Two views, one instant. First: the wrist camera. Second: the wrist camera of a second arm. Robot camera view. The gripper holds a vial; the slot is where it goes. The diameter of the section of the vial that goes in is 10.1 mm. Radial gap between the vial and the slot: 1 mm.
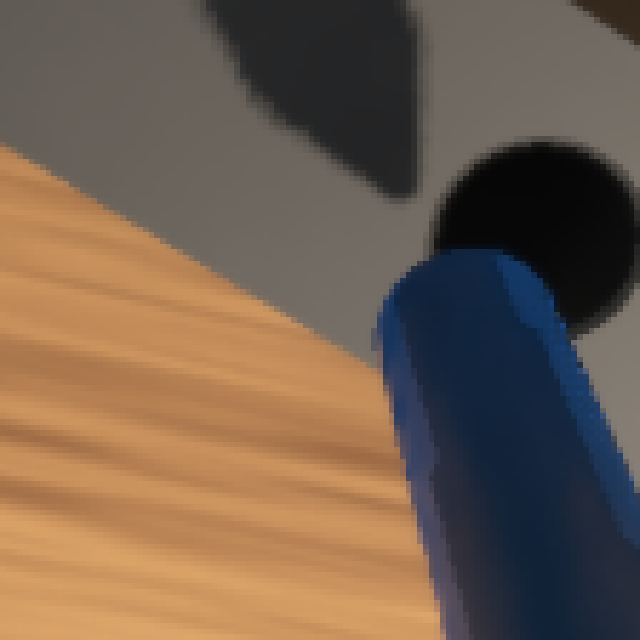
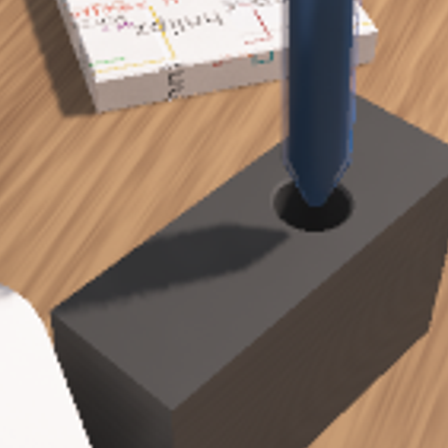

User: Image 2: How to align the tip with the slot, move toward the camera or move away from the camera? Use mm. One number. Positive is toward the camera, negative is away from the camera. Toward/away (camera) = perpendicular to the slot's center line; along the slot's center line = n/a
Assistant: -5.7
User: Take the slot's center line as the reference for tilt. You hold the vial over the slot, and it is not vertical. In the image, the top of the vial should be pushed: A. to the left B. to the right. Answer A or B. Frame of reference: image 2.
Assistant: B
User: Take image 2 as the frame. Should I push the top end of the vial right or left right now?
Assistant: Right
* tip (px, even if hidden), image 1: (451, 287)
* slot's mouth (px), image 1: (538, 242)
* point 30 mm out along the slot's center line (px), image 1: (616, 447)
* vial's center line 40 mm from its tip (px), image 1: (540, 551)
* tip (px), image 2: (315, 201)
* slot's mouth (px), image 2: (311, 202)
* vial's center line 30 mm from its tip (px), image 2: (319, 40)
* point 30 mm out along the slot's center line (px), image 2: (329, 49)
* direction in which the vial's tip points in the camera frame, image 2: [0.09, 0.73, 0.68]
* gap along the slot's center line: 5.8 mm
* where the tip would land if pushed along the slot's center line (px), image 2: (312, 227)
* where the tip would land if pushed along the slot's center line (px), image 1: (441, 253)
